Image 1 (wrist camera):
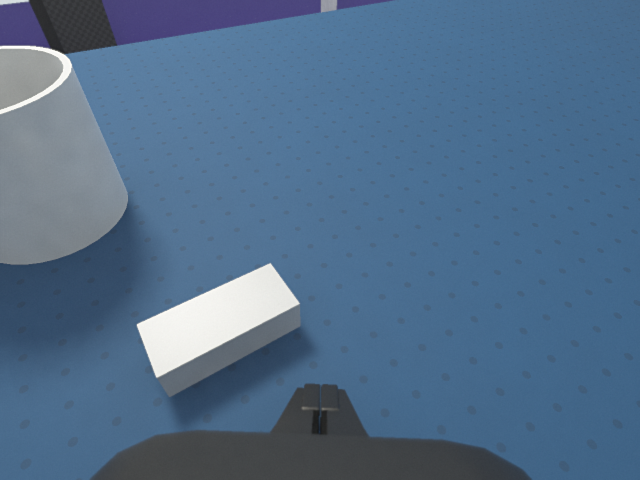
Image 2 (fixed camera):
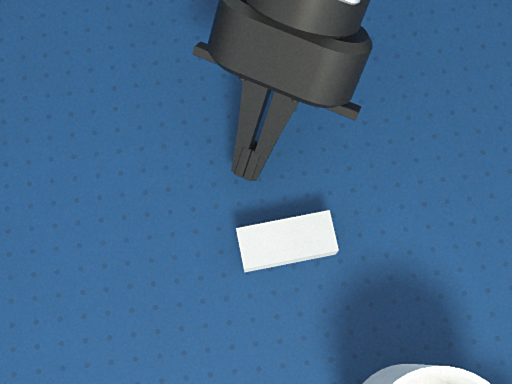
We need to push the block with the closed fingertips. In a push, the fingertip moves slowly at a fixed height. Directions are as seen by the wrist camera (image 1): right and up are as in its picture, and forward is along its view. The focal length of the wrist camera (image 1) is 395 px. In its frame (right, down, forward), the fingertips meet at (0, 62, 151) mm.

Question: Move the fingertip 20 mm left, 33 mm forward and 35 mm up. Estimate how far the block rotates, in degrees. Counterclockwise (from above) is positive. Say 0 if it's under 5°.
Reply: 31

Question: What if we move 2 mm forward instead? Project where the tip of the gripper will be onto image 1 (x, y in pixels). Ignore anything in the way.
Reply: (320, 399)

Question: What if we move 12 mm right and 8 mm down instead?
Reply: (351, 422)

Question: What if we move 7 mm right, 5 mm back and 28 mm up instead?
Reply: (338, 331)

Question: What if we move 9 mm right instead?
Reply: (344, 402)
